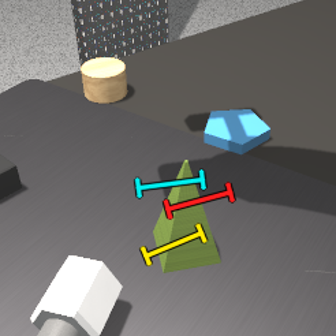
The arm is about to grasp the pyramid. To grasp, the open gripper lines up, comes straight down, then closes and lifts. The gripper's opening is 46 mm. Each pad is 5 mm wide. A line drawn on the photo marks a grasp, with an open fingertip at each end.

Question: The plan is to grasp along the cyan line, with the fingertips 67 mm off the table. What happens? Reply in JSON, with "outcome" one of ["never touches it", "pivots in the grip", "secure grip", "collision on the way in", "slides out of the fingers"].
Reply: {"outcome": "secure grip"}
